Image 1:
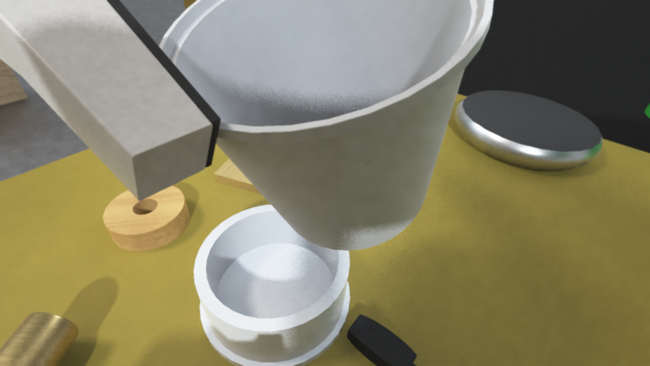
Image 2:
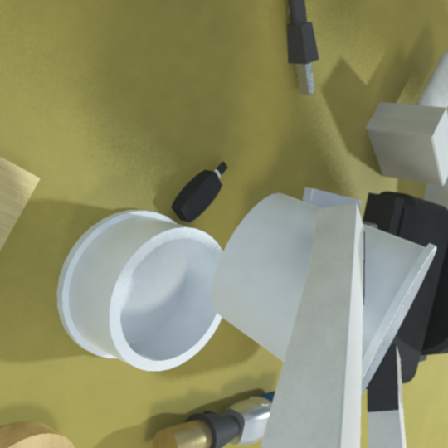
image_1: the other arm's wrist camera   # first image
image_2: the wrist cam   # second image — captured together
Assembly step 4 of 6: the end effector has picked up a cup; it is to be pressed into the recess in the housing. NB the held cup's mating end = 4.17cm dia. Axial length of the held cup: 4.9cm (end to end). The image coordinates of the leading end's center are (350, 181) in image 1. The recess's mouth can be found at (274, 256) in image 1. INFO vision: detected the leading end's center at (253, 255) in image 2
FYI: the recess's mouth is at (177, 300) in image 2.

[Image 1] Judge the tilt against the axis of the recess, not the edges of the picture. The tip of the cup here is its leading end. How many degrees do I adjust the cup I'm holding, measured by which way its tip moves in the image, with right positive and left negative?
-14°

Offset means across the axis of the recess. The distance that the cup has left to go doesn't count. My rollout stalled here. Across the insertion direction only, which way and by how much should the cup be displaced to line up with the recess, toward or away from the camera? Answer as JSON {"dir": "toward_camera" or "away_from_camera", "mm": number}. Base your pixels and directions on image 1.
{"dir": "toward_camera", "mm": 2.2}

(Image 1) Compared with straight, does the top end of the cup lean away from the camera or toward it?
toward

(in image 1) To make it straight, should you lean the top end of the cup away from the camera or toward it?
away
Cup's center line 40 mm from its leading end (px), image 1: (321, 56)
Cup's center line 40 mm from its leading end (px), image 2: (367, 316)
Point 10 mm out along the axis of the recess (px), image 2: (197, 307)
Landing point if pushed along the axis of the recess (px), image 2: (182, 235)
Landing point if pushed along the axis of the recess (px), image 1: (341, 251)

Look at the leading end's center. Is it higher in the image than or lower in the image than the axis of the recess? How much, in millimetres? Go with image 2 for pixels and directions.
Higher, 21.6 mm

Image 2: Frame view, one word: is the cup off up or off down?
up

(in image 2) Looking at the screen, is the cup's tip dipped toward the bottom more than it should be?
No

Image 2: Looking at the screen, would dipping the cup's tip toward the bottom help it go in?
Yes
